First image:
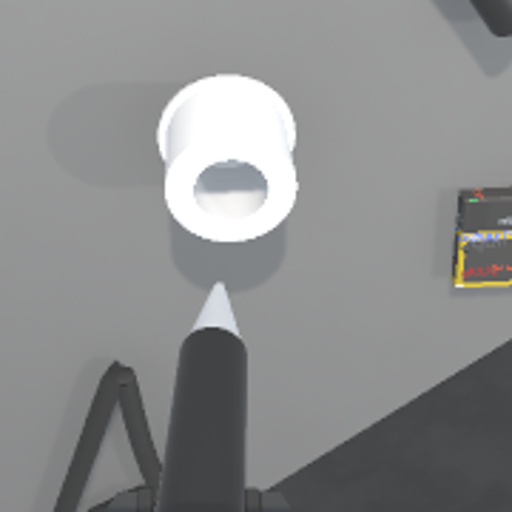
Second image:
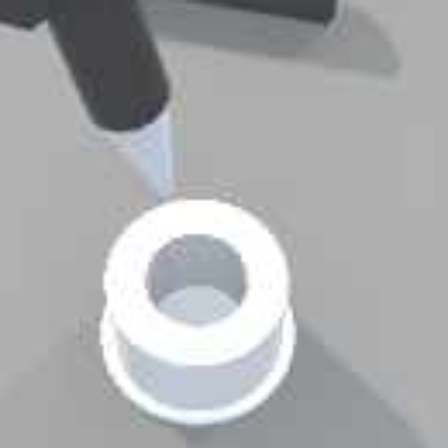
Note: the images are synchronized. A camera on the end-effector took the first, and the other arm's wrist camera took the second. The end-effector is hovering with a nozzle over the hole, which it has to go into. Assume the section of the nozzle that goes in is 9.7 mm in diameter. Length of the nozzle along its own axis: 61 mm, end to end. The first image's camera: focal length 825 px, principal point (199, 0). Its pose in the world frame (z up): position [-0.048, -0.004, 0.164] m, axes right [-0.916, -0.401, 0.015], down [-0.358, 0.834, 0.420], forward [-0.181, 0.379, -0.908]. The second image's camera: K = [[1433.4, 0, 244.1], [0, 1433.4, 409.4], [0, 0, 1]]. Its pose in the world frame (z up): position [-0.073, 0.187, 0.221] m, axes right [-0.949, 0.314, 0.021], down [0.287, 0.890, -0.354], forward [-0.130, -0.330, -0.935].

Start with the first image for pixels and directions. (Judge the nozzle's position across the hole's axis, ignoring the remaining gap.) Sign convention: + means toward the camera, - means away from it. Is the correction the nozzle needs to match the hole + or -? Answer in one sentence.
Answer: The correction is -.
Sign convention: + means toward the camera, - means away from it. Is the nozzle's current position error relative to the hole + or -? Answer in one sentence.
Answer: The error is +.
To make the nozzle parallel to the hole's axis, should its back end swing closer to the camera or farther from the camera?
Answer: farther
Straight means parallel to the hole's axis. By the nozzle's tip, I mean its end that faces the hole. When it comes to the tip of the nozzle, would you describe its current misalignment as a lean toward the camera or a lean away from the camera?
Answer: Away
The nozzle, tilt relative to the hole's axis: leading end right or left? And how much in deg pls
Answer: 4 deg right
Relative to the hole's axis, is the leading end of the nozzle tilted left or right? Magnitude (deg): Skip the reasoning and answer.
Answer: 4 deg right
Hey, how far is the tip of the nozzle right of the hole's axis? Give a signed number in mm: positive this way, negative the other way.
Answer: -3
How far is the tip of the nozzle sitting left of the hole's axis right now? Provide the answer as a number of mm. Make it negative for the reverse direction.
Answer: 3
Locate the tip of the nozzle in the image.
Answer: (219, 287)
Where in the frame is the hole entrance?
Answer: (230, 190)
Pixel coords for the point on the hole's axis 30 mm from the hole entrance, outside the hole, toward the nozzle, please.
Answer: (239, 295)
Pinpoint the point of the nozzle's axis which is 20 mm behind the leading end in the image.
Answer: (213, 357)
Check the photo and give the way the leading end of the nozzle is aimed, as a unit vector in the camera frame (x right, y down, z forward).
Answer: [0.07, -0.21, 0.97]
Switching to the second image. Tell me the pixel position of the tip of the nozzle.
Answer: (166, 190)
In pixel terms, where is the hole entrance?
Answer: (196, 279)
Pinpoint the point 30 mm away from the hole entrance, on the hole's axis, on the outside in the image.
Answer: (194, 182)
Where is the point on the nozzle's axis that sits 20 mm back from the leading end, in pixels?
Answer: (127, 96)
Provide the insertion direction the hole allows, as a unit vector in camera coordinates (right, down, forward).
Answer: [-0.02, 0.35, 0.93]
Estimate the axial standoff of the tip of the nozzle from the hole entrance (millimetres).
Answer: 30
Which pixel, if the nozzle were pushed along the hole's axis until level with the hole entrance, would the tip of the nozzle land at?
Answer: (172, 286)
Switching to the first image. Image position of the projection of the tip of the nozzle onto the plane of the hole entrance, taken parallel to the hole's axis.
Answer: (214, 184)
